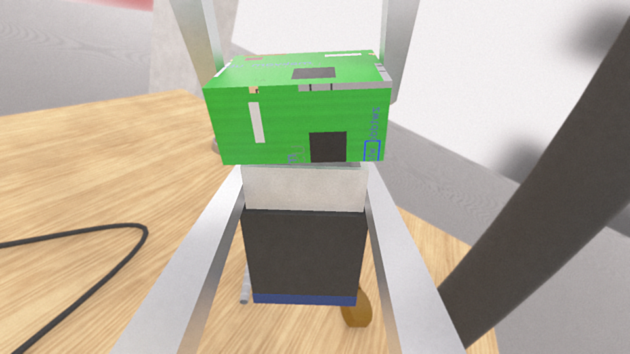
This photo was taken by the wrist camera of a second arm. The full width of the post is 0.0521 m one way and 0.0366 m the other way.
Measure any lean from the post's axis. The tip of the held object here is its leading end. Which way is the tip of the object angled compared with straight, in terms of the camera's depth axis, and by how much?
Away from the camera, 2°

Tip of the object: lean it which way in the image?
Left

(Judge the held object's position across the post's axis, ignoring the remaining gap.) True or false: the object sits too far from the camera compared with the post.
False

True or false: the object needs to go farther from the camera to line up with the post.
True
